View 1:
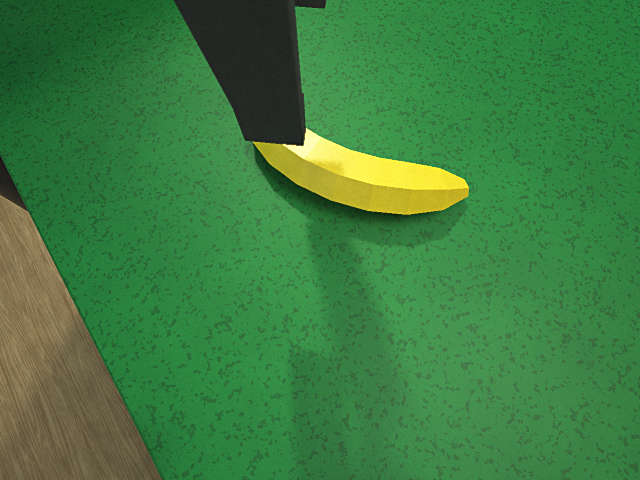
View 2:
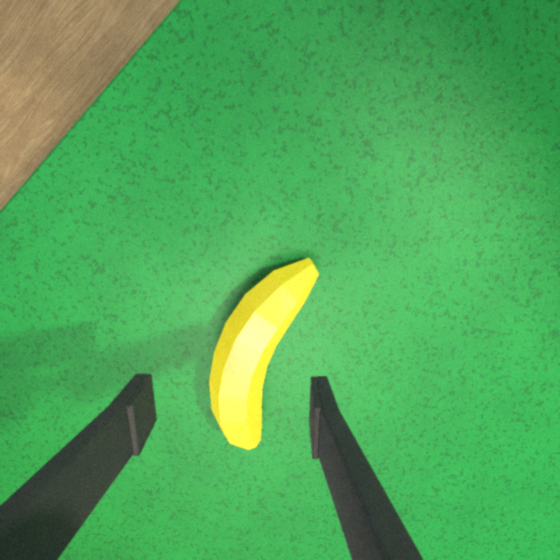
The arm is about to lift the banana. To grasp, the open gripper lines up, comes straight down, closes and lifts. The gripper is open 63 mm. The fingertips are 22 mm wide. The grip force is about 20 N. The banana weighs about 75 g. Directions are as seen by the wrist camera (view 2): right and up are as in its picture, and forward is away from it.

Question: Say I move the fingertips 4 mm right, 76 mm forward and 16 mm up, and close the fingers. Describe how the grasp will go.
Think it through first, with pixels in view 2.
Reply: Open fingertips: (203, 331) and (306, 332)
Their height above the table: 11 mm
Way in: clear.
The fingers overlap it by 19 mm from their tips.
Width at the pads: 47 mm
Once gripped, the pads press on it head-on.
Weight: about 75 g
Center of mass: (250, 360), 19 mm horizontally from the middle of where it's gripped
The pads can hold that.
Answer: It's held firmly, and lifts cleanly.
